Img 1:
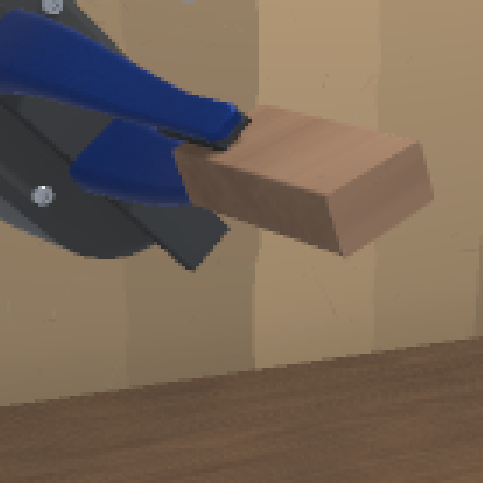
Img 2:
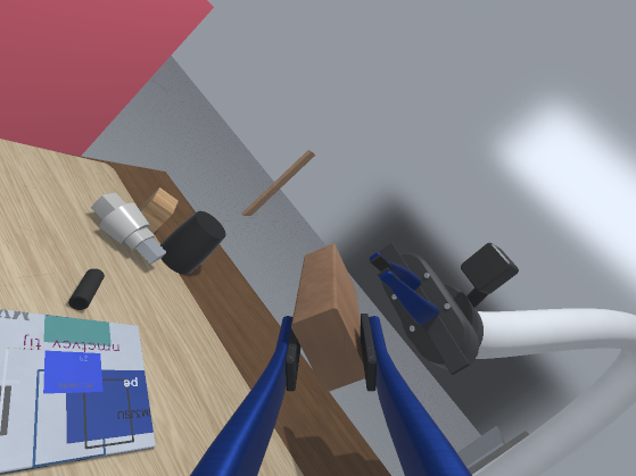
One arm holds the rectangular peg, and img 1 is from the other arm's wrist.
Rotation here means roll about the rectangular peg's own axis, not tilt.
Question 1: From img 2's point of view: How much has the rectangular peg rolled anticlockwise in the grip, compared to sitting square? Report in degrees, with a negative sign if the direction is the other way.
+23

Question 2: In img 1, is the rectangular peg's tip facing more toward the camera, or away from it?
Toward
